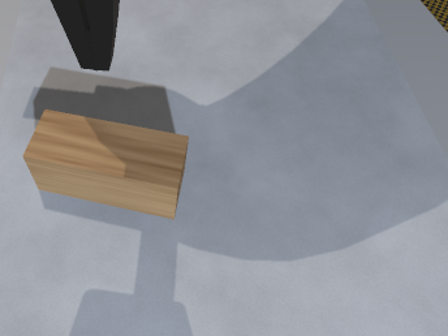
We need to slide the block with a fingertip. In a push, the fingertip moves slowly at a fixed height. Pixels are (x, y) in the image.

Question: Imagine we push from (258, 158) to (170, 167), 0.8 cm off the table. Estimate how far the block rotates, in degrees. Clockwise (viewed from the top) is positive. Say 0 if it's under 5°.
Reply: 0
